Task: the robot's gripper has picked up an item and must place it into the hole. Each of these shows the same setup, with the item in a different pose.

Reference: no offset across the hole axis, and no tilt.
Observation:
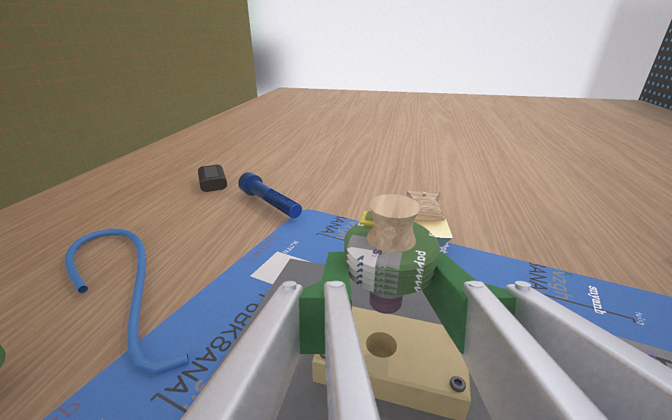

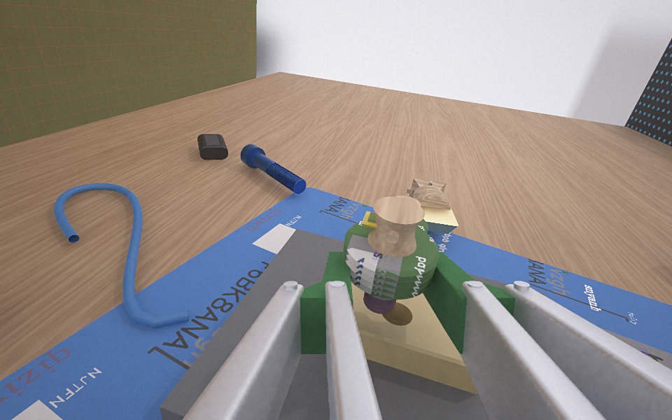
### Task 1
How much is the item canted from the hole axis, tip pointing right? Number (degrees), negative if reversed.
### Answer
1.0

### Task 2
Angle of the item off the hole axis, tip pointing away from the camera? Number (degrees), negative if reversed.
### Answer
3.5
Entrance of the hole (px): x=396, y=313

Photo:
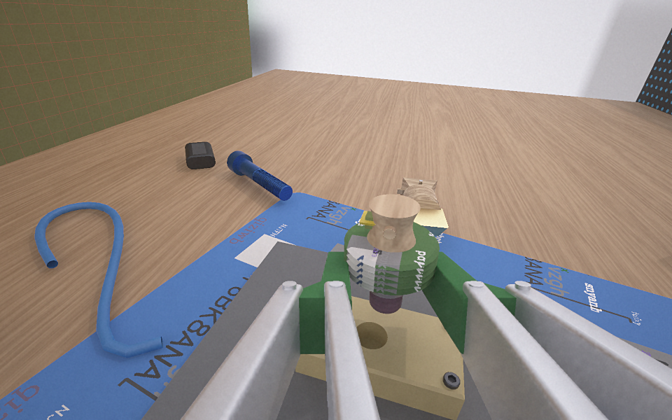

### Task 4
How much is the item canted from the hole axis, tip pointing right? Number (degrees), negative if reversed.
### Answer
3.4

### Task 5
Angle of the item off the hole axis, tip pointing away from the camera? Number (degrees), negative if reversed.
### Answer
-1.0
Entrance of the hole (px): x=370, y=335

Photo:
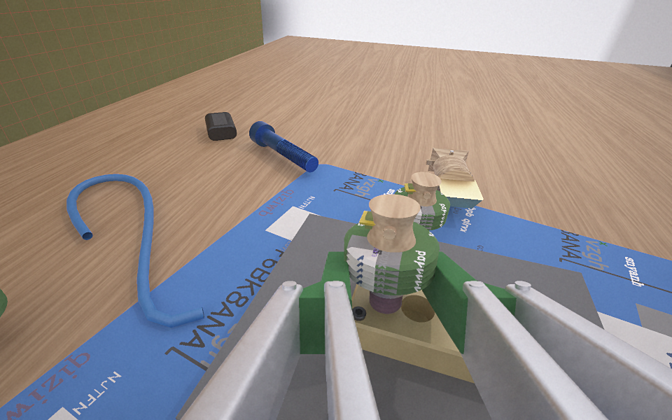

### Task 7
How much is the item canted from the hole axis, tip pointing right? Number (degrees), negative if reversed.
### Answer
4.3

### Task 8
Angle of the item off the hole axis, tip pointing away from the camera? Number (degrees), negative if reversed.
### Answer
-5.3
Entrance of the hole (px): x=417, y=308

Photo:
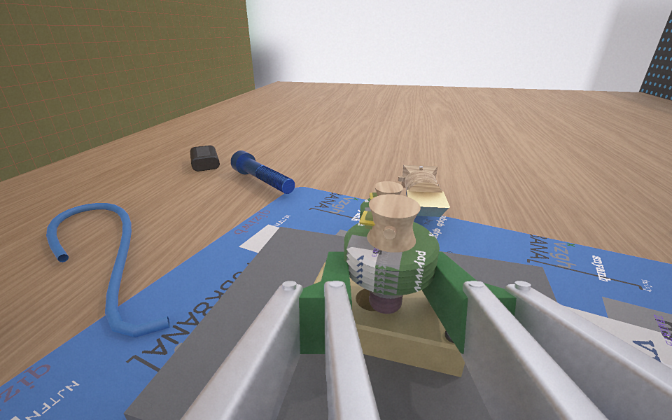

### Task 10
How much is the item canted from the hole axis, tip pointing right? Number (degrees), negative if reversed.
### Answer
-0.1

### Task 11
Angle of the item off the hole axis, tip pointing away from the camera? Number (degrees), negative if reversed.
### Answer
0.5
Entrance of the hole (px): x=372, y=299

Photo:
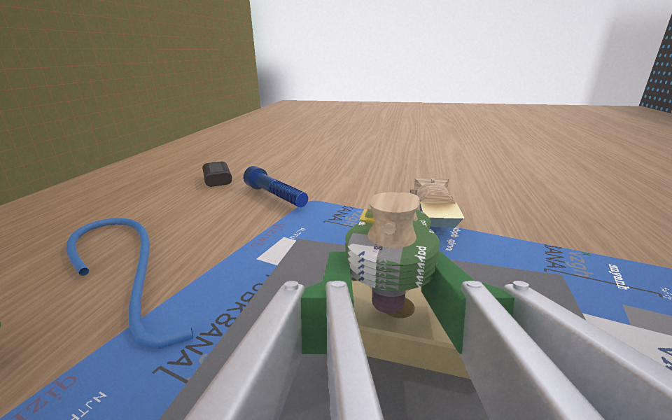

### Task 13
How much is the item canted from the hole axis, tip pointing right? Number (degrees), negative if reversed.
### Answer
0.6

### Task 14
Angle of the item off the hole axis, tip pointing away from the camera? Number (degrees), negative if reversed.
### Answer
-0.1
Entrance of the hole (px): x=398, y=306

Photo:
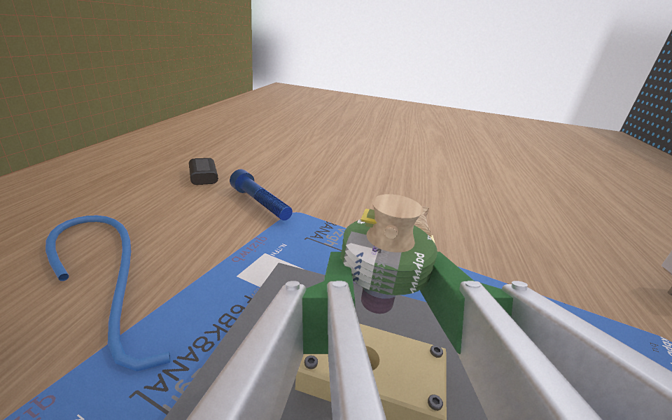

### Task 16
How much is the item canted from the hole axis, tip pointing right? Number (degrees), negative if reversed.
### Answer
0.0

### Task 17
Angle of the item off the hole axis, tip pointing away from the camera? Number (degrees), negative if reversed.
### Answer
-0.7
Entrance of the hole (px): x=364, y=357

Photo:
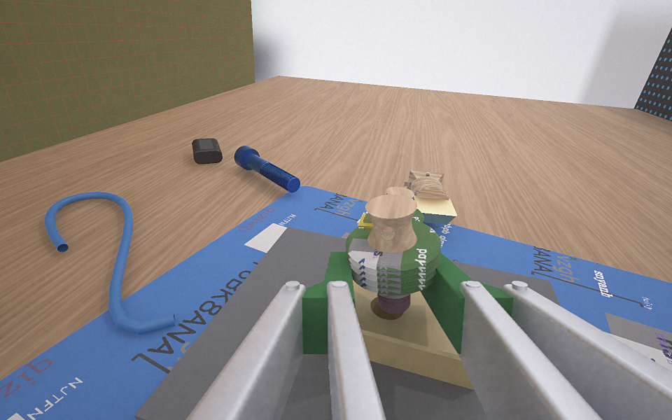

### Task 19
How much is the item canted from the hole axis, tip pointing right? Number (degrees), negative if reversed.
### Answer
9.1
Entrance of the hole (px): x=387, y=307
